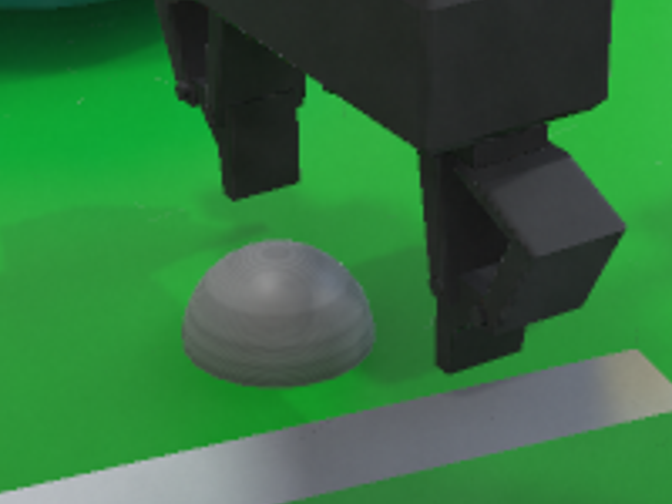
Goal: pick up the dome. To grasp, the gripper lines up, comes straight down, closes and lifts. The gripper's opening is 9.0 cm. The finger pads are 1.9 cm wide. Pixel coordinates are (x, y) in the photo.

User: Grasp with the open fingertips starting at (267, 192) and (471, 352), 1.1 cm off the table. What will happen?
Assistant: It slips out as the fingers close.
